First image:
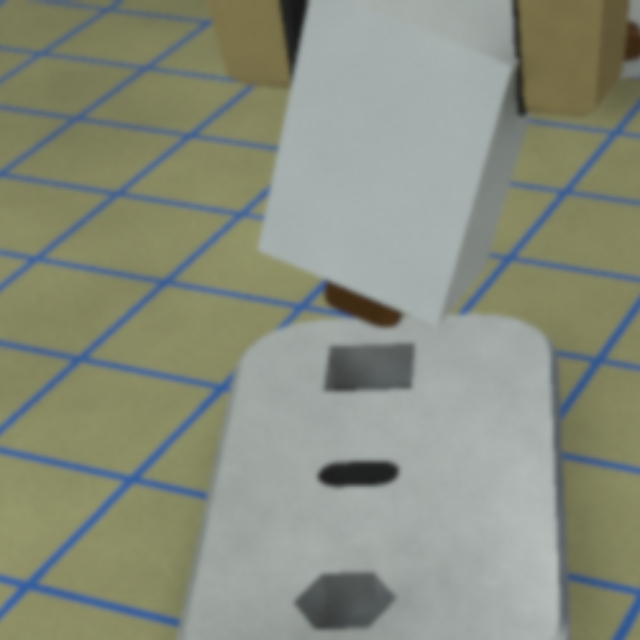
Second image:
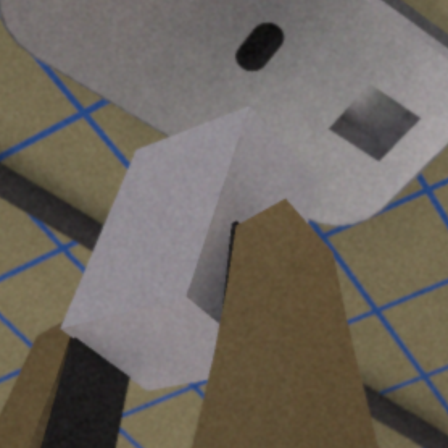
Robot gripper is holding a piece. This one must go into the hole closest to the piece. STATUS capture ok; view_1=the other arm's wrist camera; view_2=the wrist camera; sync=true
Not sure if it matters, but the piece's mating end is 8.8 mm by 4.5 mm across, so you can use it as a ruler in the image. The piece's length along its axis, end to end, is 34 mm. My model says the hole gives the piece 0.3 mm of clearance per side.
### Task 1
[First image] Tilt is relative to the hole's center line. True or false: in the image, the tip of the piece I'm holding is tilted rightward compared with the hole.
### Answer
False
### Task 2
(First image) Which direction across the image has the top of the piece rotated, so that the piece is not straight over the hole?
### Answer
Right
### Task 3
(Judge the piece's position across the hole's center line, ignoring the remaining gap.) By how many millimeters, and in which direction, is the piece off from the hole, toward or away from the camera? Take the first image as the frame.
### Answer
1.0 mm toward the camera
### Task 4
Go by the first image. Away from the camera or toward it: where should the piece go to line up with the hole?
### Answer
Away from it
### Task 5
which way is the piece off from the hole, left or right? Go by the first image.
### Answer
right
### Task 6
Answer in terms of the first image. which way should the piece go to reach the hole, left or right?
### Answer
left
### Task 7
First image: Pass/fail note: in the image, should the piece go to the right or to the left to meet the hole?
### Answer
To the left
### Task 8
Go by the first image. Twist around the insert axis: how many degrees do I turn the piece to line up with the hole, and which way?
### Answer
19°, counterclockwise
